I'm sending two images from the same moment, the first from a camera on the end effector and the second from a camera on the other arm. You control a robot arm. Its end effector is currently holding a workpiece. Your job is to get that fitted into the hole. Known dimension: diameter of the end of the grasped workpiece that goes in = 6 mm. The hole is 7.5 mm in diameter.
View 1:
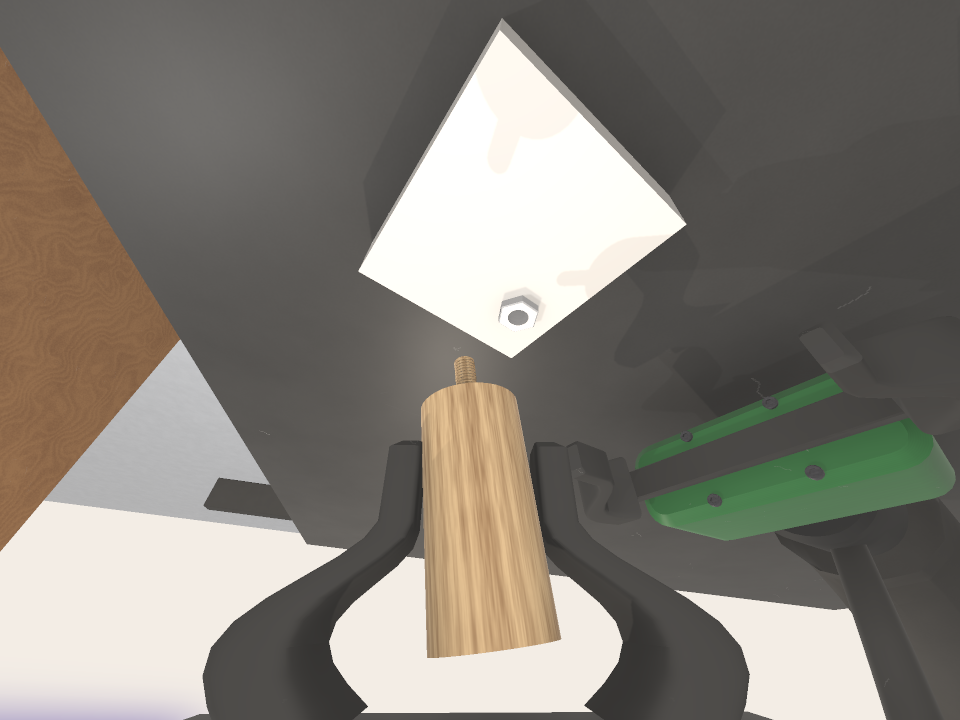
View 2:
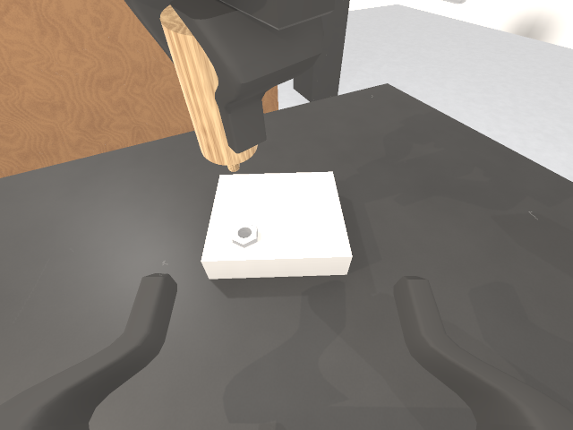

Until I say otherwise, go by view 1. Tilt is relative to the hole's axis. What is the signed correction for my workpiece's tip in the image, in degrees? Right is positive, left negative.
10°

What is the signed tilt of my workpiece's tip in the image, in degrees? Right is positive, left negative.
-10°

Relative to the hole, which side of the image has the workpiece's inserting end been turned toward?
Left

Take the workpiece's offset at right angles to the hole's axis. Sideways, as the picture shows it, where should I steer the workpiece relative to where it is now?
Further right

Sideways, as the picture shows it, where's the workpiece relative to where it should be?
Too far left

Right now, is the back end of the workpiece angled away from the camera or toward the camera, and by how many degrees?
Away from the camera, 4 degrees

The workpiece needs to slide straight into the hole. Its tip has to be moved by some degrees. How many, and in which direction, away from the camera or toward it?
4 degrees, away from the camera.

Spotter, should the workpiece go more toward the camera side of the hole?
No

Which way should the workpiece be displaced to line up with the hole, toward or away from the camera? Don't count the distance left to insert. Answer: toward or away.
away
